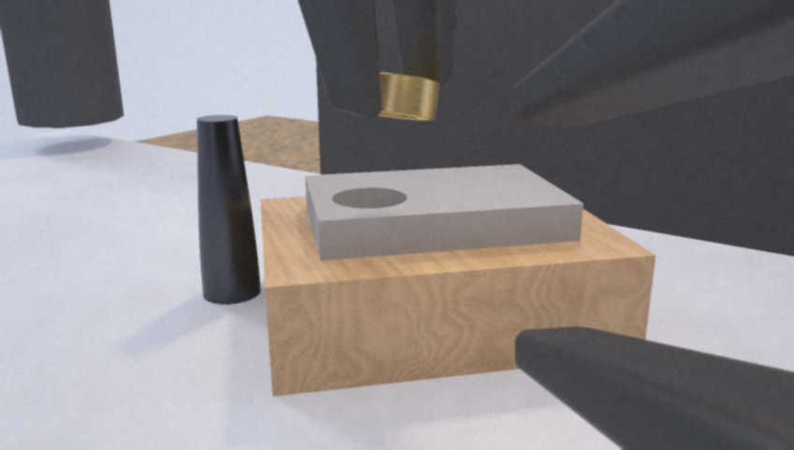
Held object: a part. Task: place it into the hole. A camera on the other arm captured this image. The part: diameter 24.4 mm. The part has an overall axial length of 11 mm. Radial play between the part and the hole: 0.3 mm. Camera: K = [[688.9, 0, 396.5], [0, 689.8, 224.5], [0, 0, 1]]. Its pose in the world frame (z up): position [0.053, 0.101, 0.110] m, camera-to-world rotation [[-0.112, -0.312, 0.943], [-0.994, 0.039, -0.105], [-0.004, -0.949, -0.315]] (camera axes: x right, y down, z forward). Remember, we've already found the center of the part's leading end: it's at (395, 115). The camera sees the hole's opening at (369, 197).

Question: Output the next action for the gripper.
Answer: Swing the part's back end 7° left and 13° toward the camera, pivoting on its leading end. Shift the part 8.4 mm left and 11.0 mm away from the camera. Then push it straight in.
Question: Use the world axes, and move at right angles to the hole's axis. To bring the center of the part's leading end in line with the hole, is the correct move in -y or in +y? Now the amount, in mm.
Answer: +y, 7.4 mm
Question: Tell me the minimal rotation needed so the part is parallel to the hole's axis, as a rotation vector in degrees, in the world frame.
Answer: [-8, -12, 0]
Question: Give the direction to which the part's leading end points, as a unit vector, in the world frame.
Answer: [-0.22, 0.14, -0.97]
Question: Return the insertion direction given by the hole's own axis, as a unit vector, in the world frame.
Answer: [0.00, 0.00, -1.00]
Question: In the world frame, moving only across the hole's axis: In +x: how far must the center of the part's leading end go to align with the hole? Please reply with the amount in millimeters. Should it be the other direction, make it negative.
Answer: 11.7
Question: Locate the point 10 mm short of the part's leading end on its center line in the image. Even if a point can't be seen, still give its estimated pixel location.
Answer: (399, 82)
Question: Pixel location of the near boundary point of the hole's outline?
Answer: (369, 208)
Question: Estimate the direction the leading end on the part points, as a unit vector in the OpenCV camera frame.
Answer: [-0.12, 0.99, 0.09]
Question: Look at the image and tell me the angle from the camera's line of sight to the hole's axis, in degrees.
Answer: 74°
